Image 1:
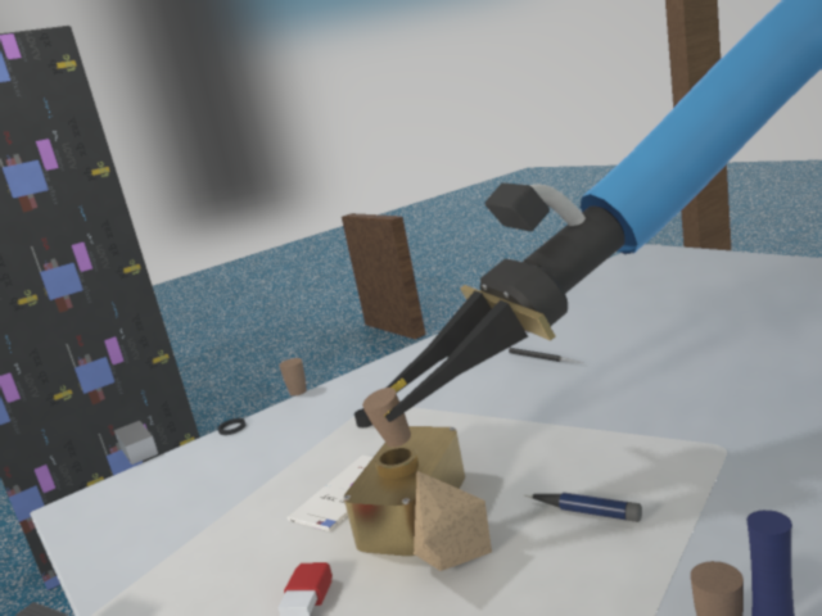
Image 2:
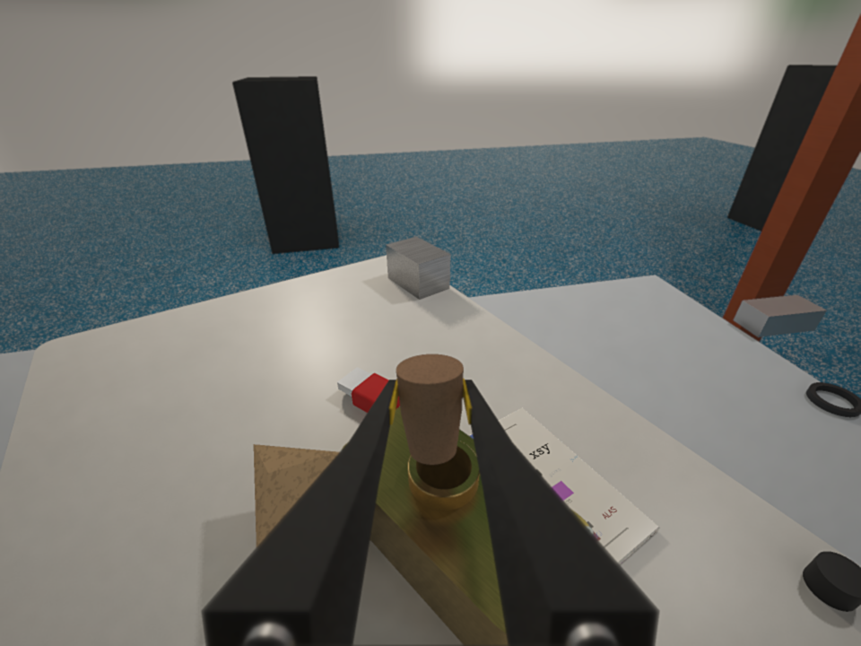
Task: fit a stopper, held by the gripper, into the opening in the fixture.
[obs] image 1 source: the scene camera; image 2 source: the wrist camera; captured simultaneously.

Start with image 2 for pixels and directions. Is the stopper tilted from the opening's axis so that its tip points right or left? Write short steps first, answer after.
Tip at (432, 449)
30 mm back along its center line: (430, 388)
If it were straight, that would be at (432, 398)
The difference has a component of 2.6 px left
At about 2.48 px/mm, that's 2.6 / 2.48 = 1.0 mm
Its back end leans asin(1.0 / 30) = 2° that way, so its tip points right
Answer: Right
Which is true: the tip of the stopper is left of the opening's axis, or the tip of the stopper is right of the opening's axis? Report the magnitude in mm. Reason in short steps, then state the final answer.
Tip at (432, 449), opening at (443, 464)
Gap along the axis ≈ 16.2 mm
Pushed straight in, it lands at (433, 472)
Its miss has a component of 10.7 px left
Scale that way ≈ 2.17 px/mm
Offset = 10.7 / 2.17 = 4.9 mm
Answer: Left, 4.9 mm
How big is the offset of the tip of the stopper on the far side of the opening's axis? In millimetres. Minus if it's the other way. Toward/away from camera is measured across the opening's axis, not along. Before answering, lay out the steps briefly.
Image 2: tip at (432, 449), opening at (443, 464)
Image 1: tip at (399, 438), opening at (395, 456)
Let g be the gap along the axis, d the offset away from image 2's camera, and s the offset to the right in image 2
s ≈ -4.9 mm
In image 2 it looks 6.3 mm out along the axis: 0.61 g + 0.79 d + 0.02 s = 6.3
In image 1 it looks 12.6 mm out along the axis: 0.88 g - 0.12 d + 0.46 s = 12.6
Solving: g = 16.3 mm, d = -4.5 mm
Answer: -4.5
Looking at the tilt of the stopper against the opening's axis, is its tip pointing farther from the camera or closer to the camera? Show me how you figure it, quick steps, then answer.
If it were straight, the stopper would be seen about 40° from end-on
It's seen about 53° from end-on
Its back end leans 53 - 40 = 13° farther from the camera, so its tip points closer to the camera
Answer: Closer
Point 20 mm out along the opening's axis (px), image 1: (390, 433)
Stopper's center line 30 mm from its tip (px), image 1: (383, 408)
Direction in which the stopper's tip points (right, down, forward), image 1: [0.38, 0.83, 0.40]
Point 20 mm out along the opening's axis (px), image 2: (444, 435)
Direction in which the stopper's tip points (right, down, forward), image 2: [0.04, 0.94, 0.34]
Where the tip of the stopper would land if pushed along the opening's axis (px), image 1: (403, 456)
